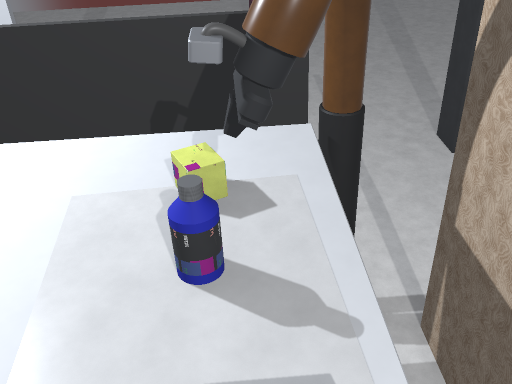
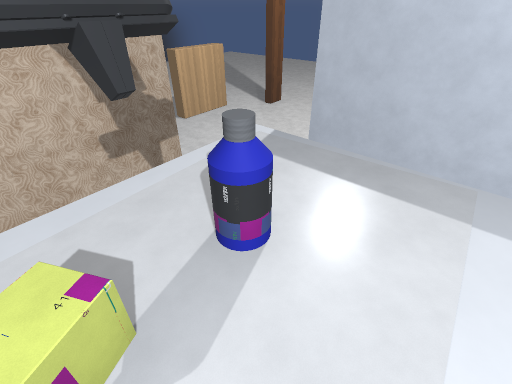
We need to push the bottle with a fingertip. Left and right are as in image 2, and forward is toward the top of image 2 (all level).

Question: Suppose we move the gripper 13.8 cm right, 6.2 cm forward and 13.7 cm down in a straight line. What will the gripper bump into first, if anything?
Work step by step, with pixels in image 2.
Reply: Path of the gripper's tip: (123, 96) to (292, 199)
Height above the table: 15.1 cm to 1.4 cm
After 7.9 cm, a finger hits the bottle at (219, 143).
Answer: The bottle
